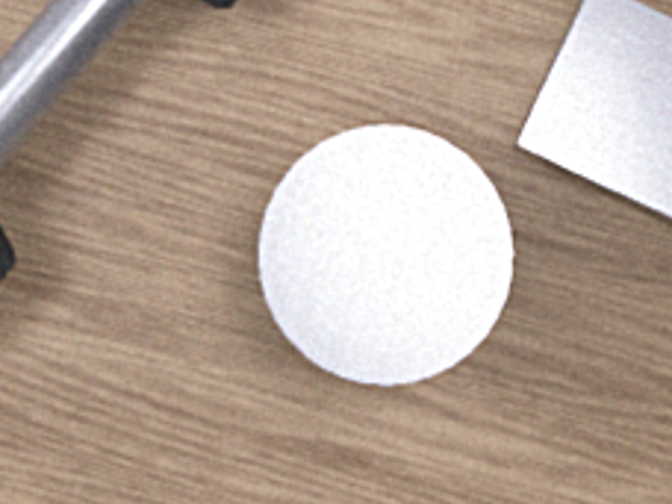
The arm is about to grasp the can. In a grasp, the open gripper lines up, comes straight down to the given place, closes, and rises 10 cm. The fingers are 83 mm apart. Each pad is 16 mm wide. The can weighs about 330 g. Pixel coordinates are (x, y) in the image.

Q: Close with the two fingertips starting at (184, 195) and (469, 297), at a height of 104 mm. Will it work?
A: No
